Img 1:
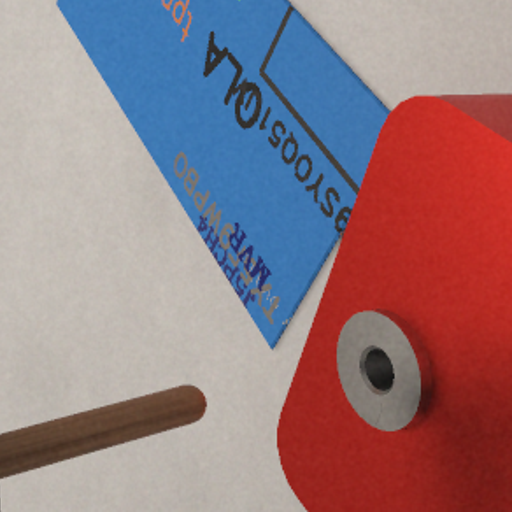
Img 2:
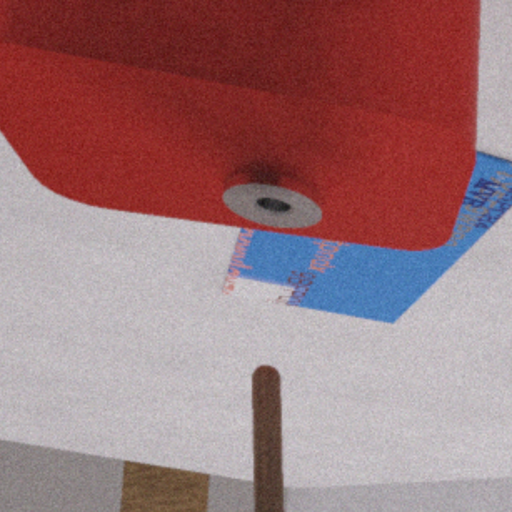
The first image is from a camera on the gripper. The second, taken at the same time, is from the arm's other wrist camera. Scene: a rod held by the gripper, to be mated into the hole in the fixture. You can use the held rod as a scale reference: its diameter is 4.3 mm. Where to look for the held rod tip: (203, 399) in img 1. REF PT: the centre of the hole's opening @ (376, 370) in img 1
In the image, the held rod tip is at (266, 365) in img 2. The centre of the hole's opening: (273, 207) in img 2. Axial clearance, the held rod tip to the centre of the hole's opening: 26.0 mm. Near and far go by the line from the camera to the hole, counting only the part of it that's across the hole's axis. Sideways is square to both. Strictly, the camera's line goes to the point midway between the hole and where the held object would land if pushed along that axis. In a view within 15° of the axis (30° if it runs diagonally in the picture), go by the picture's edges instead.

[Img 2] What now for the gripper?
Tilt the rod's rear end 4.1 degrees to the left, pivoting on its leading end. Move the rod 0.9 mm nearer to the camera. Then push it straight in.
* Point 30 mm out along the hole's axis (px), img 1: (178, 409)
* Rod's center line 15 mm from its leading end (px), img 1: (88, 431)
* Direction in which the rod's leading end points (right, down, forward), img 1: [0.88, -0.09, 0.46]
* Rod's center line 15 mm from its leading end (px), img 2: (268, 458)
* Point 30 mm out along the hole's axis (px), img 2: (262, 388)
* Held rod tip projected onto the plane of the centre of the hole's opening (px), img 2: (275, 210)
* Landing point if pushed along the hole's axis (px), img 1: (371, 366)

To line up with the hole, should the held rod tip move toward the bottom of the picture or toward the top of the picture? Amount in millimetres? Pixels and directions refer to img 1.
0.6 mm down

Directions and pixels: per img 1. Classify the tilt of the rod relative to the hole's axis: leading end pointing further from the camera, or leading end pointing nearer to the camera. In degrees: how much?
2.4 degrees nearer
